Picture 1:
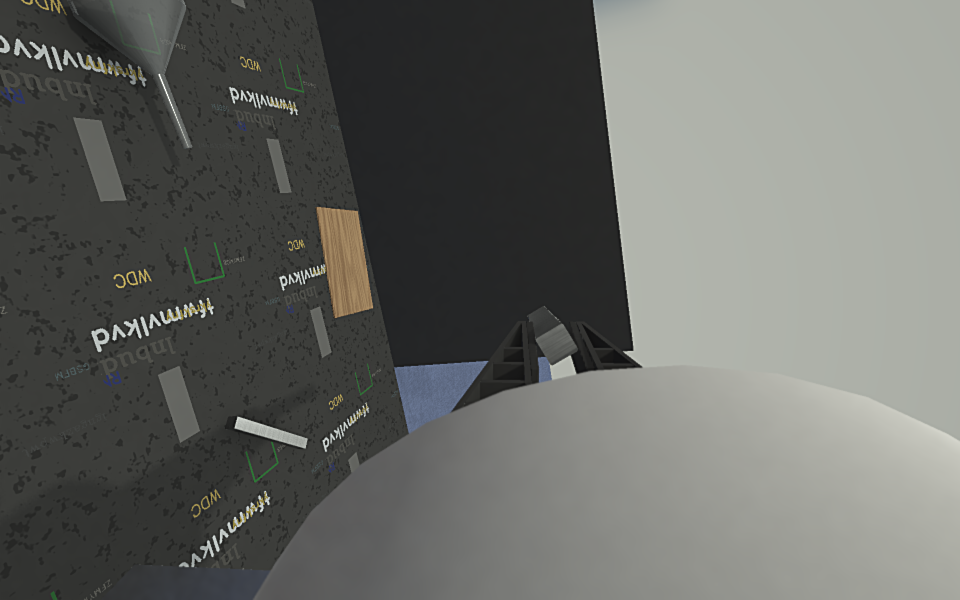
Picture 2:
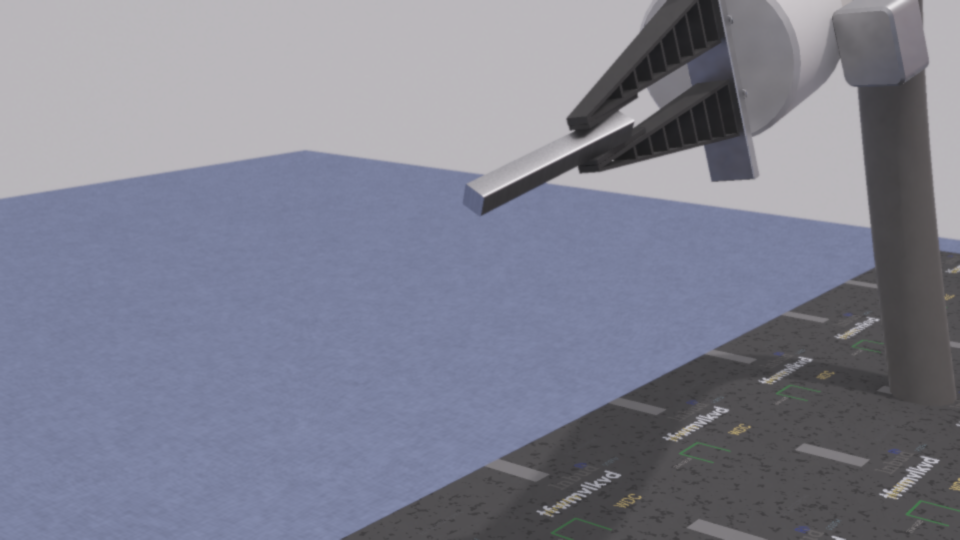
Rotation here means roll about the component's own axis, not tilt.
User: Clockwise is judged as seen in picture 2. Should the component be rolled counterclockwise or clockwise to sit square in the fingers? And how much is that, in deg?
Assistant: 31.4° counterclockwise
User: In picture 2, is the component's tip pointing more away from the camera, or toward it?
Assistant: Toward
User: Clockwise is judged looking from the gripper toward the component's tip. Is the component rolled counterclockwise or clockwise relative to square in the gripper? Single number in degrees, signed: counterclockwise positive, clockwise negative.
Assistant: 31.4
